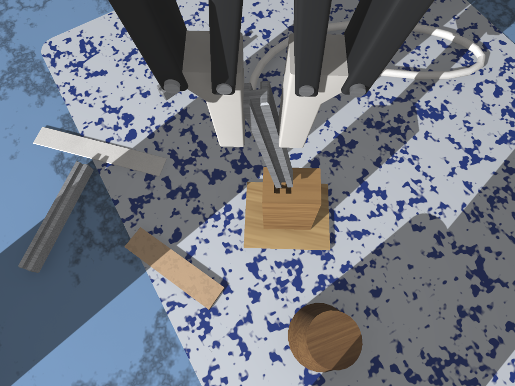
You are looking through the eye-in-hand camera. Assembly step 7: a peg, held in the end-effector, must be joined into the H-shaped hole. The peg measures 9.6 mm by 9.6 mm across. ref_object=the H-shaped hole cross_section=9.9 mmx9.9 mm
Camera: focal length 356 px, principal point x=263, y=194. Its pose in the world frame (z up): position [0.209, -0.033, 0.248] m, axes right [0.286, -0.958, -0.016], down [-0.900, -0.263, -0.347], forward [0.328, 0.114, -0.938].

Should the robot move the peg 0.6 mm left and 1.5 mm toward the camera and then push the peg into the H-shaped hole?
Not yet. Swing the peg's rear end 9° right and 2° away from the camera, pivoting on its tip. Then make that move, and guide it straight in.
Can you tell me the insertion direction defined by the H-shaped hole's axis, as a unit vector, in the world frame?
[0.00, 0.00, -1.00]
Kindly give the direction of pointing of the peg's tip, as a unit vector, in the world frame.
[0.06, -0.15, -0.99]
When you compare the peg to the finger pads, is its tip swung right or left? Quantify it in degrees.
right, 12°
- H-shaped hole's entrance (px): x=282, y=185
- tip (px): x=284, y=179
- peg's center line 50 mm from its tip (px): x=270, y=137
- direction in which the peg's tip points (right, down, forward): [0.18, 0.32, 0.93]
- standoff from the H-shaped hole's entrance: 4.6 mm
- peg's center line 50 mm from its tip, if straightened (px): x=289, y=134
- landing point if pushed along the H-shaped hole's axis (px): x=284, y=183
